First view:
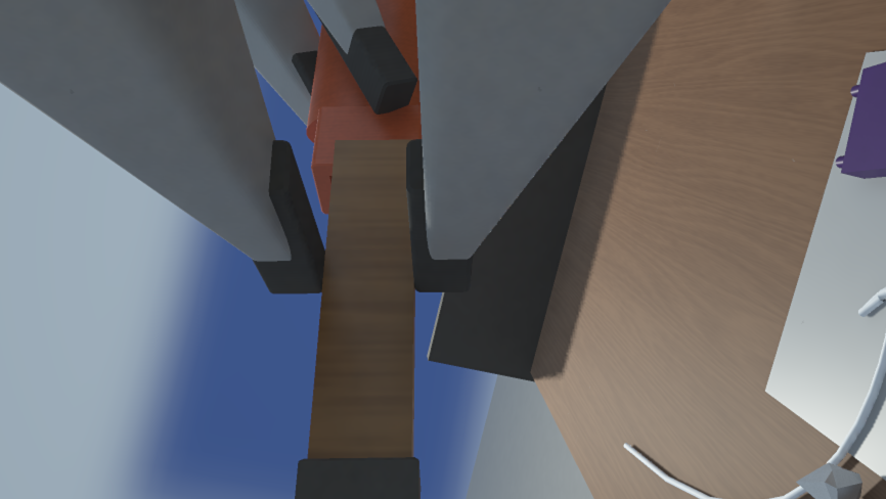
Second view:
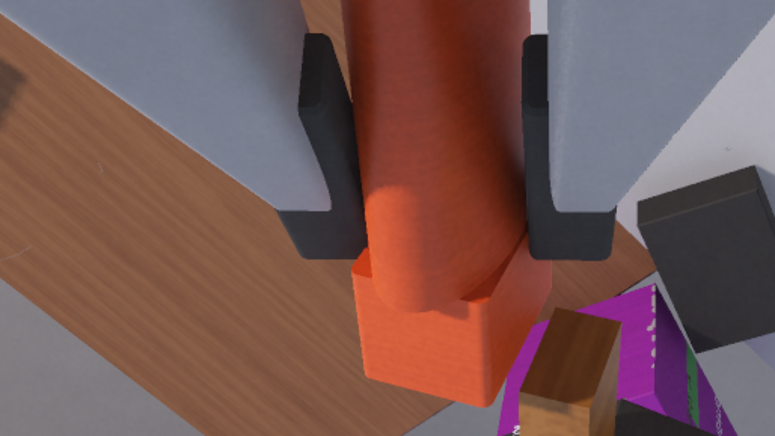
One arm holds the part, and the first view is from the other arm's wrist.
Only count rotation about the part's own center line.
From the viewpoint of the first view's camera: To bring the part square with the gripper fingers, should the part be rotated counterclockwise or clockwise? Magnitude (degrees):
clockwise, 19 degrees
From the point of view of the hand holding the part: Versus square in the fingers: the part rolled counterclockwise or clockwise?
clockwise
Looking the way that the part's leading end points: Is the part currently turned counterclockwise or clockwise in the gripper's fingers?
clockwise
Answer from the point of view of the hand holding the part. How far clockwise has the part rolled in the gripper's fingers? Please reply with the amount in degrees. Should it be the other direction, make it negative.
19
